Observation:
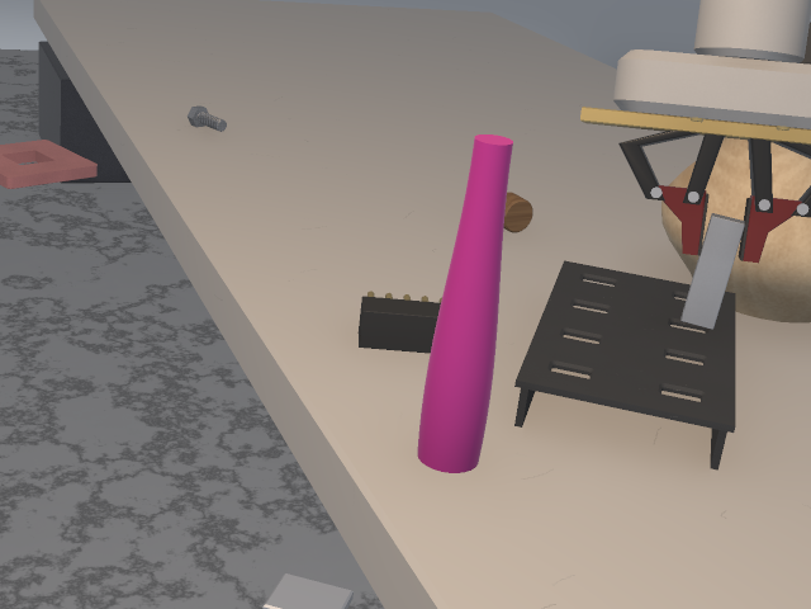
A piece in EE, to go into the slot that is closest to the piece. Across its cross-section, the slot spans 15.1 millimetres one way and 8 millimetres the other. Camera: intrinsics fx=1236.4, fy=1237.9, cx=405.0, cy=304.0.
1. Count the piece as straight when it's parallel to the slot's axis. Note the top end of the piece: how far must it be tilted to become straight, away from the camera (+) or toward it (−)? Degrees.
-5°

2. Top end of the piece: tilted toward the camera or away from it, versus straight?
Away

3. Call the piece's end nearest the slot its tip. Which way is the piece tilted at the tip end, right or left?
Left

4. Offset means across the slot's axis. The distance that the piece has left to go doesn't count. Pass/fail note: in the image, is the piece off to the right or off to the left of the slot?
Off to the right

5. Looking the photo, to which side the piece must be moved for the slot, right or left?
Left

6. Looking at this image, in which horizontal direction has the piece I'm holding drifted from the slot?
To the right.
